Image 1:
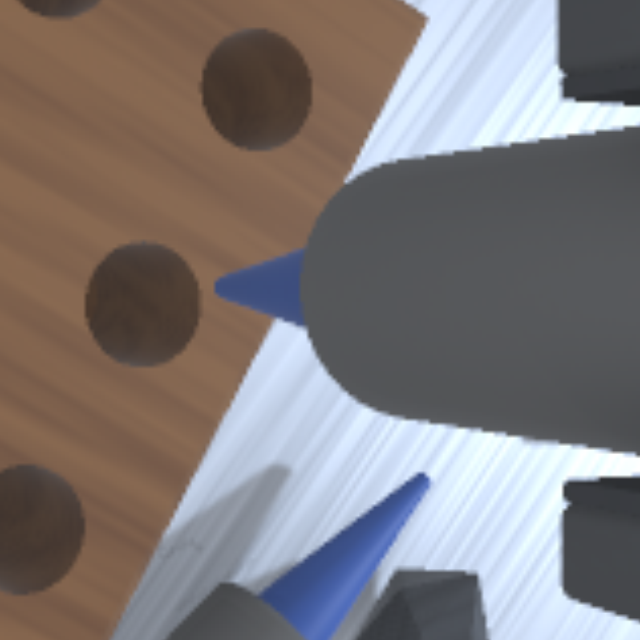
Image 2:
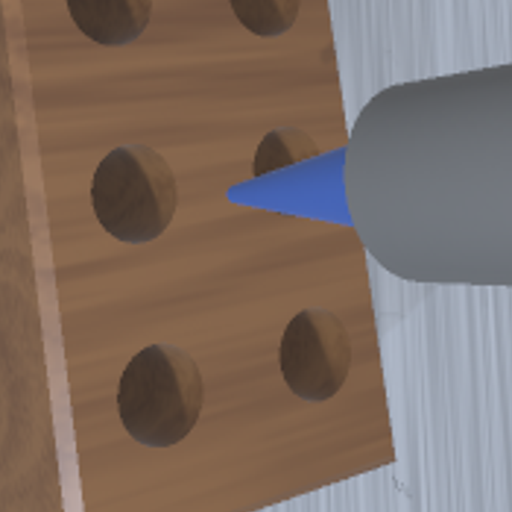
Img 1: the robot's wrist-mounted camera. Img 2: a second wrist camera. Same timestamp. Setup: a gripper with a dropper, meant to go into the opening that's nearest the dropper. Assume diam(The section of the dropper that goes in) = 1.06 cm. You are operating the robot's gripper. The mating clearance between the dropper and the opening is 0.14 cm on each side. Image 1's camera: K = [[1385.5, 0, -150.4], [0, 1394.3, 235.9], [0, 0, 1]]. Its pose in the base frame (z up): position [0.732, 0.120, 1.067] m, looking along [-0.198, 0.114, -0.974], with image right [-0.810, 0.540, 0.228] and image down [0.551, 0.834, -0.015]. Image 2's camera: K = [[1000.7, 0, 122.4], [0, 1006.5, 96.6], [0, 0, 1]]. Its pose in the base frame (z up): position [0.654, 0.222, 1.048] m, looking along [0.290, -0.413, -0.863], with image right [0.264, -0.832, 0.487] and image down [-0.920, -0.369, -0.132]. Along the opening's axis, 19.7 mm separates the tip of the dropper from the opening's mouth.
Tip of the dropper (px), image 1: [224, 287]
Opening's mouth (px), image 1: [143, 304]
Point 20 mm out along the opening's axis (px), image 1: [237, 311]
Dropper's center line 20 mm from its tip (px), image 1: [346, 288]
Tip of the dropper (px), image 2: [234, 194]
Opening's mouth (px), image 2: [135, 193]
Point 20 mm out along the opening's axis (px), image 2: [219, 185]
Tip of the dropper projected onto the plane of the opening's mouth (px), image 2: [149, 201]
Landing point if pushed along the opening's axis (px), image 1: [133, 283]

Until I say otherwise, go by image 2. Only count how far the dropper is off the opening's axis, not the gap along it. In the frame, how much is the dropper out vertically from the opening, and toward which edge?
1.2 mm, toward the bottom edge

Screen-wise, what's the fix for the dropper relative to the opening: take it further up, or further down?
Take it further up on the screen.

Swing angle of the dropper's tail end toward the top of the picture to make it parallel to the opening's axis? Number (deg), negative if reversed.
0

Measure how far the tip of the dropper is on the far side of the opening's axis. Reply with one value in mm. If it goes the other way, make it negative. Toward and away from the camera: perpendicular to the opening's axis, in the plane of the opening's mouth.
+2.2

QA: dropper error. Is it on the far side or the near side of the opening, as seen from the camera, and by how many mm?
Far side, 2.2 mm
